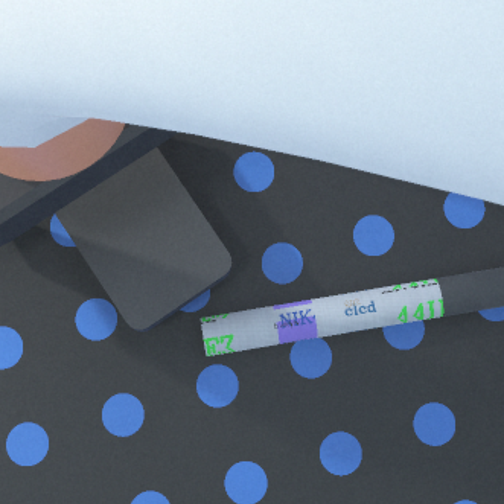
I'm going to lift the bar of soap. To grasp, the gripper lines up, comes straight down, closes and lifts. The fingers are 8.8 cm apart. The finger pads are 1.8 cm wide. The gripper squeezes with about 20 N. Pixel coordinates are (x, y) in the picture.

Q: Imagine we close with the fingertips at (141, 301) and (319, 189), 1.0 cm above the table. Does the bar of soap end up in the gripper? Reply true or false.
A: false
